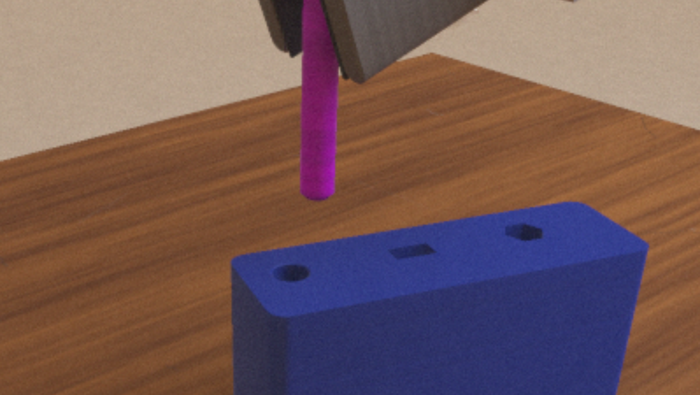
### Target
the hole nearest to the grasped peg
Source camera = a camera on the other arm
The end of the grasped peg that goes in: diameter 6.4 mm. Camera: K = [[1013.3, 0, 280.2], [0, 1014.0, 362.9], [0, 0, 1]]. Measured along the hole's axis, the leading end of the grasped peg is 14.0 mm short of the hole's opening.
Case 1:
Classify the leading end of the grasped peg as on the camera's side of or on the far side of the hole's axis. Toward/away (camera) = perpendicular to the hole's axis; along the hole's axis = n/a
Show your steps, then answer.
Bottom at [316, 196], hole at [290, 272]
Gap along the axis ≈ 14.0 mm
Pushed straight in, it lands at [314, 264]
Its miss has a component of 8.2 px away from the camera
Scale that way ≈ 2.38 px/mm
Offset = 8.2 / 2.38 = 3.4 mm
Final answer: far side

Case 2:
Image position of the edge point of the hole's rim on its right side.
[309, 272]

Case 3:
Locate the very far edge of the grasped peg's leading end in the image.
[316, 191]

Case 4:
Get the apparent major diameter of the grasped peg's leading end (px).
23 px

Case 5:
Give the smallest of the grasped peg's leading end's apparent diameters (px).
9 px

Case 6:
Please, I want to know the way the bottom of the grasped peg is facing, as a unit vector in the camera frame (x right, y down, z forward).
[-0.01, 0.85, 0.53]

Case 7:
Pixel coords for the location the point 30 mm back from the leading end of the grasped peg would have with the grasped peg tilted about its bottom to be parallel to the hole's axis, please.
[321, 30]
